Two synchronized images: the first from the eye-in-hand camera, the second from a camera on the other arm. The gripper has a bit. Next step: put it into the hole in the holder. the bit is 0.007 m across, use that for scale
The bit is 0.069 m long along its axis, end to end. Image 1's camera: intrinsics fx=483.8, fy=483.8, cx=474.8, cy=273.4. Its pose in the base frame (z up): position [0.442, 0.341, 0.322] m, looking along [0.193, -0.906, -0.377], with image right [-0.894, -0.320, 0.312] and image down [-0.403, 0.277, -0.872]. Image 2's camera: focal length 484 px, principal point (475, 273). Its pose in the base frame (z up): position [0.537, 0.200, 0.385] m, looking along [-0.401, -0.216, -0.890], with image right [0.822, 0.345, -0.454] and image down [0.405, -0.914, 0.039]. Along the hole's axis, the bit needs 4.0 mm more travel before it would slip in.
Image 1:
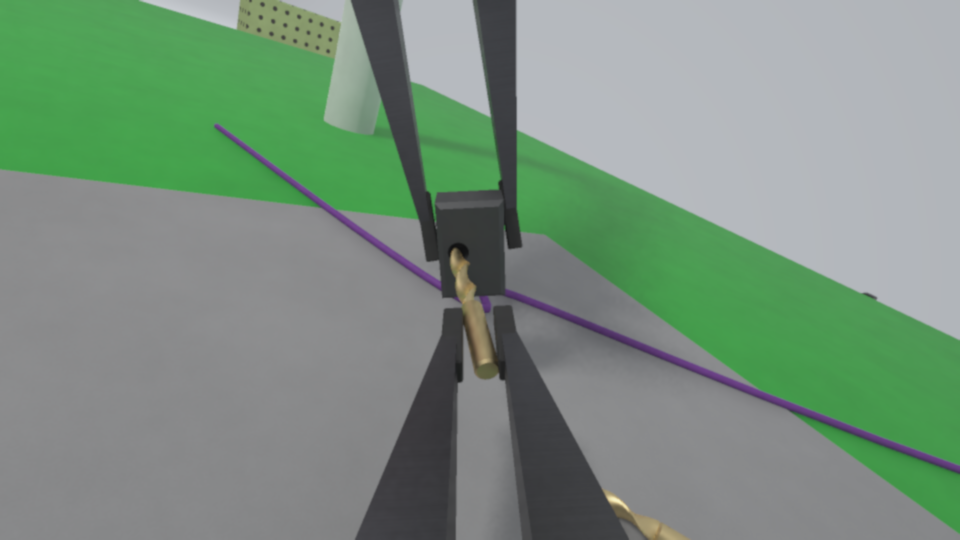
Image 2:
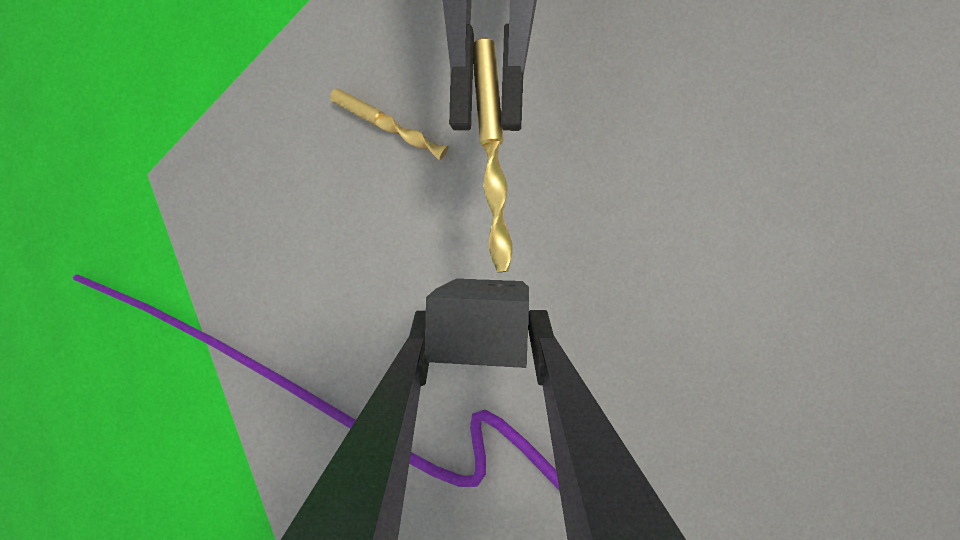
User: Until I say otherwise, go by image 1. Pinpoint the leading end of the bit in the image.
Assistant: (457, 255)
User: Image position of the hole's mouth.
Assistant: (458, 252)
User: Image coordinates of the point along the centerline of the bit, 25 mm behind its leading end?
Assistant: (466, 288)
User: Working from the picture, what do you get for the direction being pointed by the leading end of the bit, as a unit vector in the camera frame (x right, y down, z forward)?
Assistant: [-0.15, -0.47, 0.87]
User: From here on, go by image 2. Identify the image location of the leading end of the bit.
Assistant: (502, 271)
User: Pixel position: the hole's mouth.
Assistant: (501, 285)
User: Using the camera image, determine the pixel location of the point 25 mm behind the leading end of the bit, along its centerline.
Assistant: (495, 187)
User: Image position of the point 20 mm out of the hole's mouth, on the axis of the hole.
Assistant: (504, 216)
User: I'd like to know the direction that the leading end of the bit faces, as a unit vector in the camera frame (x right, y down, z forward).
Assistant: [0.08, 1.00, -0.04]
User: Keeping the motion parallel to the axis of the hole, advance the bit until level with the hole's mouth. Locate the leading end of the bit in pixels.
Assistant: (502, 285)
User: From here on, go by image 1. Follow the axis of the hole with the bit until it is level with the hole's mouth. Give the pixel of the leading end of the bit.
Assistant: (457, 252)
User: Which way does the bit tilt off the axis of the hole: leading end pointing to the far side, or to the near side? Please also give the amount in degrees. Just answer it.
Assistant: 5° to the near side
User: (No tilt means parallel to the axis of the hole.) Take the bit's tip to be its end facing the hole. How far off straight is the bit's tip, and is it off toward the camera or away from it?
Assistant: 5°, toward the camera
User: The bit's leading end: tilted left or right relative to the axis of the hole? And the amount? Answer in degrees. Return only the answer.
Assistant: 8° left
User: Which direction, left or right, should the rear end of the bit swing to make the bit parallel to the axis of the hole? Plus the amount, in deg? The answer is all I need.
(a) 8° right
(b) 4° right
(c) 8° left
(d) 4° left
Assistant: c
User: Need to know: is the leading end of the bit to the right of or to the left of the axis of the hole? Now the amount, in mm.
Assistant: 0.2 mm left
